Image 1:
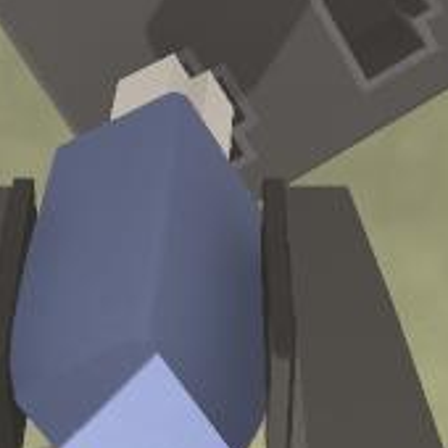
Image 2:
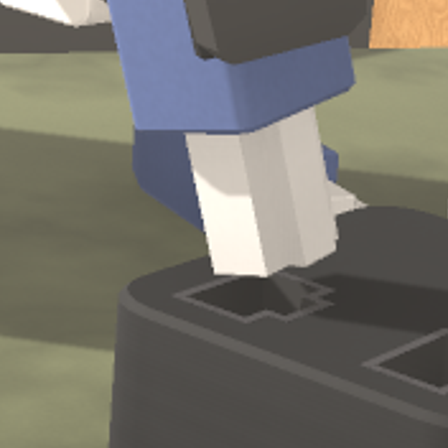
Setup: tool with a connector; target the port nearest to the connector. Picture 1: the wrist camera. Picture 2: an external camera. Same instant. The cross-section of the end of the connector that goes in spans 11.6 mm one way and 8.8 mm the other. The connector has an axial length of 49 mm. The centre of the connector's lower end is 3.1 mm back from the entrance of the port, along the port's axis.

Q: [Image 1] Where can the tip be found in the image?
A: [175, 110]
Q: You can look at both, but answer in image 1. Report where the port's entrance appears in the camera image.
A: [186, 125]
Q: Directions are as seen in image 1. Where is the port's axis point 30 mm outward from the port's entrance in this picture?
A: [217, 225]
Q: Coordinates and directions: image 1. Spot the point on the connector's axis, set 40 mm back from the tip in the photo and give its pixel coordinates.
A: [139, 355]
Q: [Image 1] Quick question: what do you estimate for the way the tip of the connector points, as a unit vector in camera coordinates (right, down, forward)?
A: [0.07, -0.58, 0.81]
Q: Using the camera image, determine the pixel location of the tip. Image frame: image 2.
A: [277, 257]
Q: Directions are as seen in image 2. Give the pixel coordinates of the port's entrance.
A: [255, 293]
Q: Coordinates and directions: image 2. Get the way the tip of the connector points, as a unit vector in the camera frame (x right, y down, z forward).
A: [0.13, 0.93, 0.35]
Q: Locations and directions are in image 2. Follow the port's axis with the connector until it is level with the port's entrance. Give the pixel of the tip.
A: [275, 286]
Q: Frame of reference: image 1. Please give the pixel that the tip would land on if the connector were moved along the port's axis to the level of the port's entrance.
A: [173, 101]
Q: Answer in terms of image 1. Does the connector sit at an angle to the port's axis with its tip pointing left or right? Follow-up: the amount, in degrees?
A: right, 12 degrees
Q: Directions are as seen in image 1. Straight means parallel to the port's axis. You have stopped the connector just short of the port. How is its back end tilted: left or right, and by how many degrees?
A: Left, 12°
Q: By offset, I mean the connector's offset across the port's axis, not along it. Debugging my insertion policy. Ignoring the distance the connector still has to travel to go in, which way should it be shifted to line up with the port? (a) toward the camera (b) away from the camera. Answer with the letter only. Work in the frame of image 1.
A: b
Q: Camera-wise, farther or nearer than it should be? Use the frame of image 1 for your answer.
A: Nearer
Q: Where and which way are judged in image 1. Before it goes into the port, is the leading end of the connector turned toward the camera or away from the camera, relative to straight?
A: toward
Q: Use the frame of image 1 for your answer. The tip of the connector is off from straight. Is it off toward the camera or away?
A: toward
